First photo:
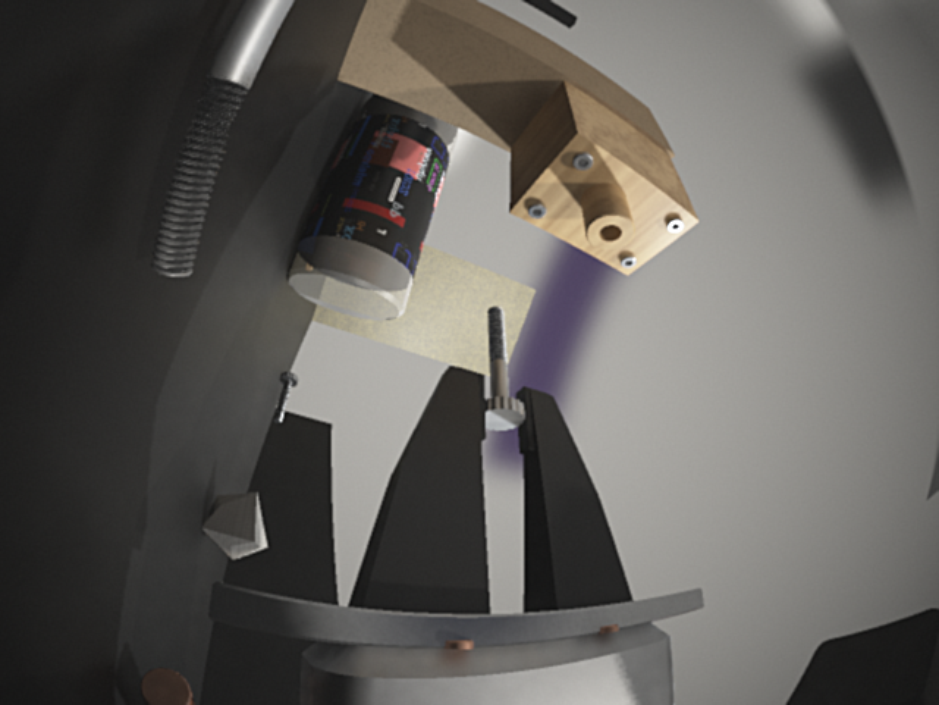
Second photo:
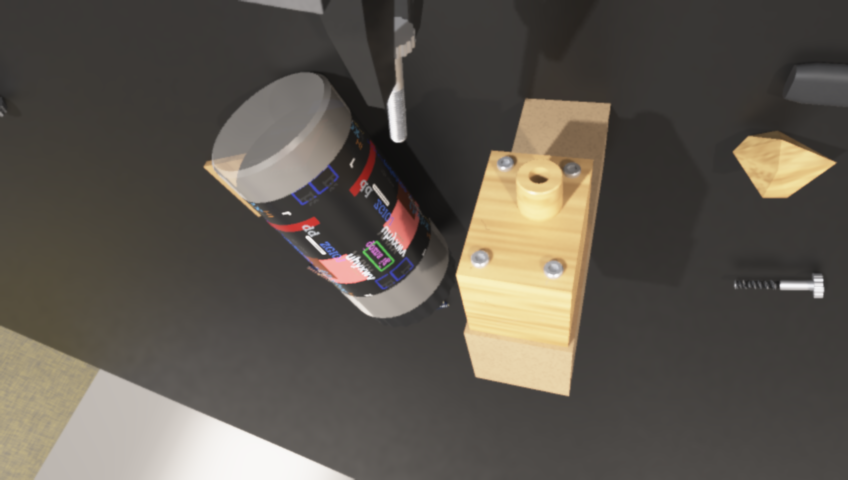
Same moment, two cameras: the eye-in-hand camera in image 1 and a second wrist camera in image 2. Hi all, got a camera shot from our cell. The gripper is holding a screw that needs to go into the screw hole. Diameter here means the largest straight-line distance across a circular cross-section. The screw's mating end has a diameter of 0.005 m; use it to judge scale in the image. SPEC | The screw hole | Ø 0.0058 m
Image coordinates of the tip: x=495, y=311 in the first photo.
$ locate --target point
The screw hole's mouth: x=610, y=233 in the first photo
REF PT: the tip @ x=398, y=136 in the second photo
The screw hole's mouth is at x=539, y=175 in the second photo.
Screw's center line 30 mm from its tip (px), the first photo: x=499, y=396
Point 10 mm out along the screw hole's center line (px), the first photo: x=616, y=263
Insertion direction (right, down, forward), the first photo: [0.08, -0.87, 0.49]
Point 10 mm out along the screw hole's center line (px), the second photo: x=538, y=149
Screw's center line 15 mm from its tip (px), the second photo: x=395, y=98
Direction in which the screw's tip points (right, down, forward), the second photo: [0.02, 0.53, 0.85]
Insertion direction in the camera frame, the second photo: [0.17, 0.56, 0.81]
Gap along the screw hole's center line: 2.2 mm
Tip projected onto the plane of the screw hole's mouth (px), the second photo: x=400, y=141
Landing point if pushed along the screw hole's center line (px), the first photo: x=495, y=305

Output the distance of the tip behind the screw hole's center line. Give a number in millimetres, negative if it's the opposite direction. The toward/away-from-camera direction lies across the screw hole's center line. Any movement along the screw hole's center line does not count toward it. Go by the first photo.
28.7

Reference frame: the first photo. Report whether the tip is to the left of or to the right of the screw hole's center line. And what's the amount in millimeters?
Left, 32.6 mm

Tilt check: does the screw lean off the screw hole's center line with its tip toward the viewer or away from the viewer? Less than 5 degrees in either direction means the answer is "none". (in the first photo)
Away

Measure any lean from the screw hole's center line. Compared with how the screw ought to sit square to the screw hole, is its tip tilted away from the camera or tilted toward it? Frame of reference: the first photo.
Away from the camera

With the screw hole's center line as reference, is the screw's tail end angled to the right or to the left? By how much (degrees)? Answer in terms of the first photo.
Right, 6 degrees

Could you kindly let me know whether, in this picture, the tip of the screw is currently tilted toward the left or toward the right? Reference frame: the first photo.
The tip is tilted toward the left.

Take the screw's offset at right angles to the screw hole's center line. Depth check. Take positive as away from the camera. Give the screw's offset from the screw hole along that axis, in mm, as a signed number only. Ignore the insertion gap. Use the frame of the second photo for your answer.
+22.4

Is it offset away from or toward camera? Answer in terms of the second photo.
Away

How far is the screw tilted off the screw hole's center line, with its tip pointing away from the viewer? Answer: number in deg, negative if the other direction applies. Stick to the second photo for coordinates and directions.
3

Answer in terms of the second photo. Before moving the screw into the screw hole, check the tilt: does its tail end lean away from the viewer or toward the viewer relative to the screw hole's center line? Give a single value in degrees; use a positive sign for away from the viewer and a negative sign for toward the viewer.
-3
